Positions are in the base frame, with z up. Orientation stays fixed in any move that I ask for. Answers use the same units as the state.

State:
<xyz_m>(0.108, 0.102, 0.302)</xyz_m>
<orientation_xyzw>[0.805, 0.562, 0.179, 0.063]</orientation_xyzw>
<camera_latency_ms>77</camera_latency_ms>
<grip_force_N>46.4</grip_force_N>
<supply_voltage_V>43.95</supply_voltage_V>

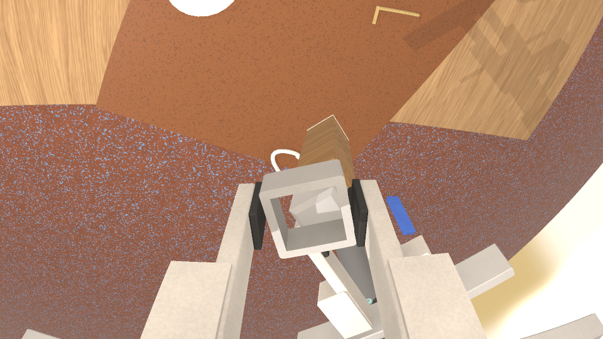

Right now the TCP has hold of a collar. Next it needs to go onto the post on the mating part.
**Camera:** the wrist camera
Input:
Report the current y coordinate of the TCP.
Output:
0.102
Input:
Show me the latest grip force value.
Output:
46.4 N
